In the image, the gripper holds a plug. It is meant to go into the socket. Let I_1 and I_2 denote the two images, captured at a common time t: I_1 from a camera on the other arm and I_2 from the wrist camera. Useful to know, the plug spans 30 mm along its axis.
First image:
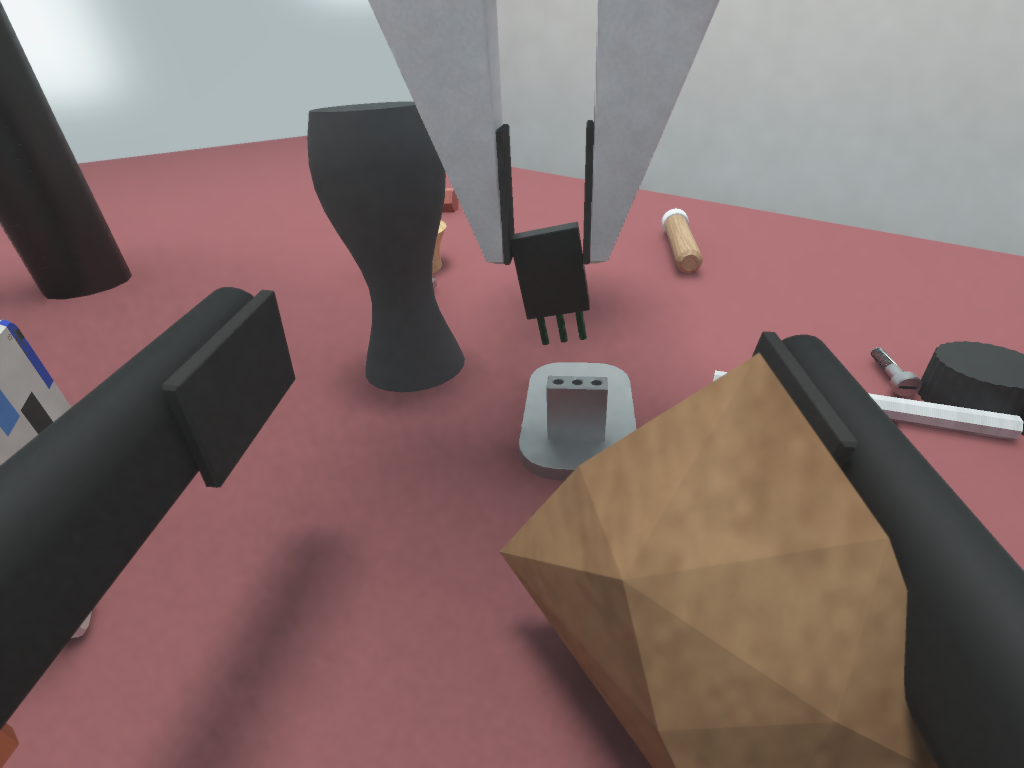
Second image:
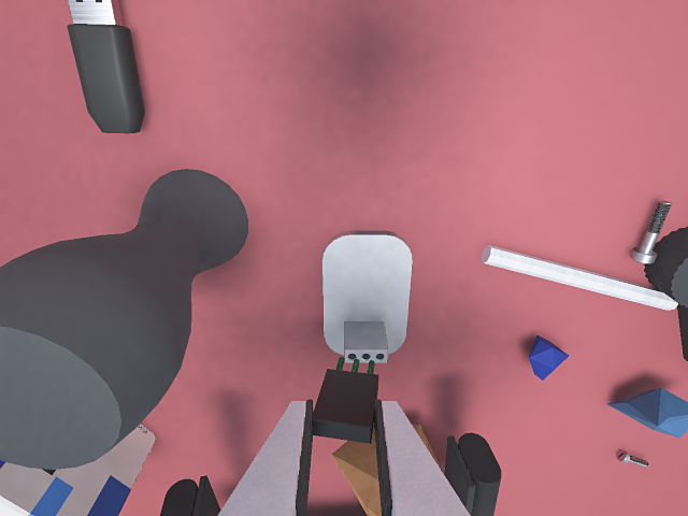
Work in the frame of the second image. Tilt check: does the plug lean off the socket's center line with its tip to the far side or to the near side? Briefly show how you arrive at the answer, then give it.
Tip at (356, 360)
20 mm back along its center line: (347, 405)
If it were straight, that would be at (358, 407)
The difference has a component of 2.3 px to the near side
At about 2.54 px/mm, that's 2.3 / 2.54 = 0.9 mm
Its tail end leans asin(0.9 / 20) = 3° that way, so its tip points to the far side
Answer: far side
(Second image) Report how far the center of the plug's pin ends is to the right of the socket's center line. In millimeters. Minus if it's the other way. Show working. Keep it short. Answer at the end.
Tip at (356, 360), socket at (366, 357)
Gap along the axis ≈ 9.0 mm
Pushed straight in, it lands at (356, 343)
Its miss has a component of 9.2 px left
Scale that way ≈ 2.79 px/mm
Offset = 9.2 / 2.79 = 3.3 mm
Answer: -3.3
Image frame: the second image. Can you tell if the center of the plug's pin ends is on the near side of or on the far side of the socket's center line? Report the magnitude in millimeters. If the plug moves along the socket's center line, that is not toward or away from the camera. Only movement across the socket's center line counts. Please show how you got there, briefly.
The second image: tip at (356, 360), socket at (366, 357)
The first image: tip at (564, 340), socket at (577, 381)
Let g be the gap along the axis, d the offset away from the second image's camera, and s the offset to the right in the second image
s ≈ -3.3 mm
In the second image it looks 1.0 mm out along the axis: 0.65 g + 0.76 d + 0.01 s = 1.0
In the first image it looks 10.9 mm out along the axis: 0.84 g - 0.54 d + 0.04 s = 10.9
Solving: g = 9.0 mm, d = -6.4 mm
Answer: 6.4 mm to the near side
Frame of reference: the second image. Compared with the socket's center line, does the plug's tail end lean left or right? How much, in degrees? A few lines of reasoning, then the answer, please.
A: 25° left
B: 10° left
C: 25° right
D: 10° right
Tip at (356, 360)
20 mm back along its center line: (347, 405)
If it were straight, that would be at (358, 407)
The difference has a component of 11.7 px left
At about 3.46 px/mm, that's 11.7 / 3.46 = 3.4 mm
Its tail end leans asin(3.4 / 20) = 10° that way, so its tip points right
Answer: B
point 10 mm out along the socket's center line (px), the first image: (578, 348)
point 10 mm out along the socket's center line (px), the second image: (367, 376)
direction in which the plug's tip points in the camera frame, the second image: [0.17, -0.40, 0.90]
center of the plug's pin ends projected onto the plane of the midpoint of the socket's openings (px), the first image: (564, 369)
